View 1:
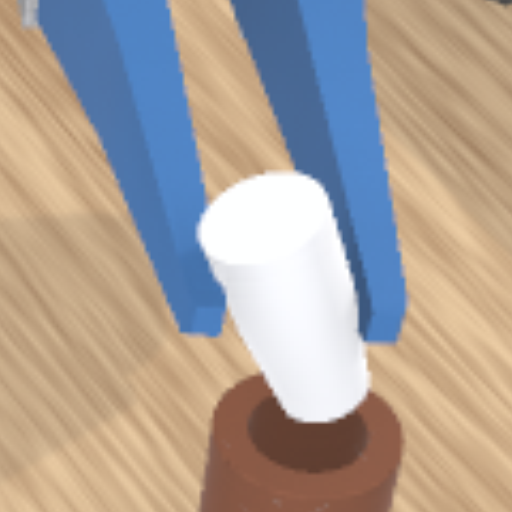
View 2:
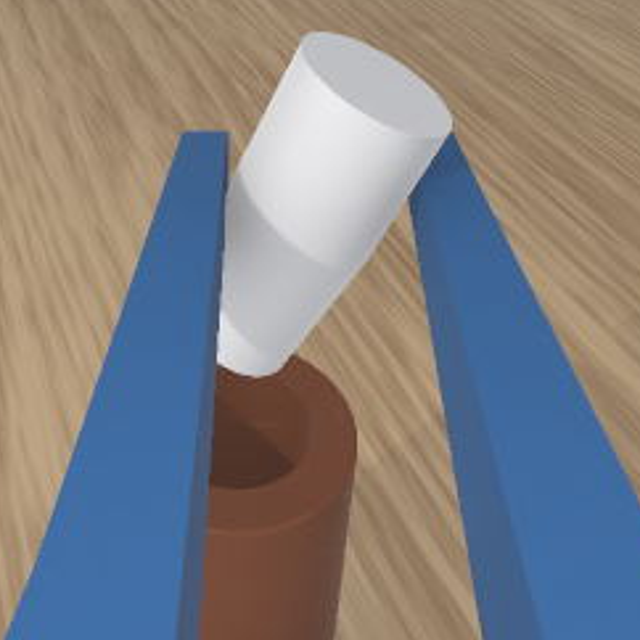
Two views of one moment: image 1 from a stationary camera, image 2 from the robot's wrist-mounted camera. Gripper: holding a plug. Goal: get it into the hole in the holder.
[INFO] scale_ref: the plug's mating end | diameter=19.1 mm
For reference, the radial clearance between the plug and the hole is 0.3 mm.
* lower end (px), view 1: (324, 389)
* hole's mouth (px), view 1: (307, 430)
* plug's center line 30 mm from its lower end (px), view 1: (276, 255)
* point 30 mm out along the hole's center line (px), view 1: (332, 291)
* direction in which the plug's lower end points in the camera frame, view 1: [0.36, 0.64, 0.68]
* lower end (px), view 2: (235, 328)
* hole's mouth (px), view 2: (233, 423)
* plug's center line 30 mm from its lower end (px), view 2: (345, 136)
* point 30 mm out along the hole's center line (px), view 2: (252, 210)
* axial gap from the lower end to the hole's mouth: 11.6 mm
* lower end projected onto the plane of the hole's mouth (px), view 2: (228, 406)
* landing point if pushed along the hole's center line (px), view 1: (315, 441)
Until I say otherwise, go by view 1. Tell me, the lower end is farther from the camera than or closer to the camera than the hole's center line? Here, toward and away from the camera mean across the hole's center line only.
closer
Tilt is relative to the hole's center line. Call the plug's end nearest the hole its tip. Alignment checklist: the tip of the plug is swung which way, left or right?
right
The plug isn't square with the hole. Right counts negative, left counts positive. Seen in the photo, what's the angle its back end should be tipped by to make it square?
-21°
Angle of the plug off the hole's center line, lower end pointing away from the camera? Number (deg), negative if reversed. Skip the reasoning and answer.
6
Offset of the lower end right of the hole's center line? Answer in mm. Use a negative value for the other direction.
1.5
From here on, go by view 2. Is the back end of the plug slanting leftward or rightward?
It slants rightward.
